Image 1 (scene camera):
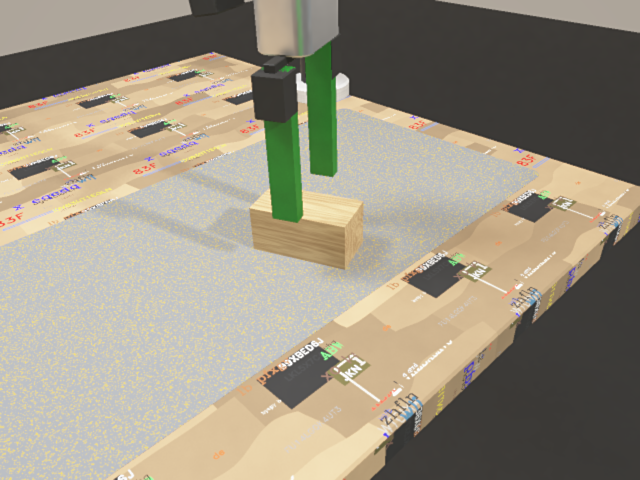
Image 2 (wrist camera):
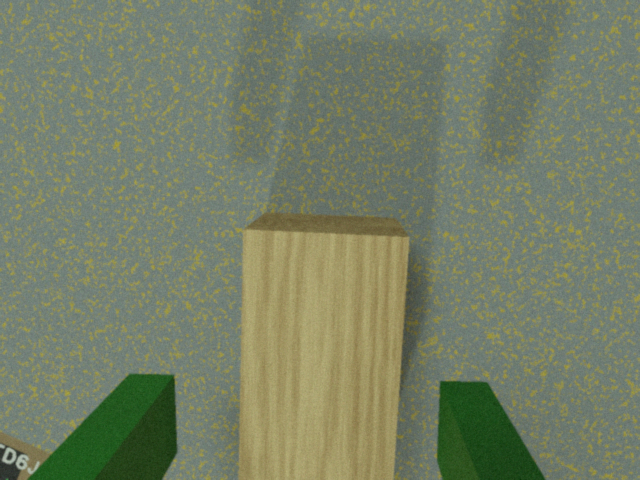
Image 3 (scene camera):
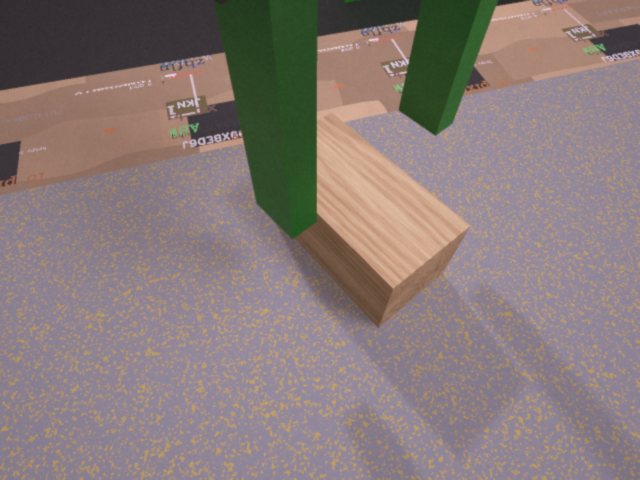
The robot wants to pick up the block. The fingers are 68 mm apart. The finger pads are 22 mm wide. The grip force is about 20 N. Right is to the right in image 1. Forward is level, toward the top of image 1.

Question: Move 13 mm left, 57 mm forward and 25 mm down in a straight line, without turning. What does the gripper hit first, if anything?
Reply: The block
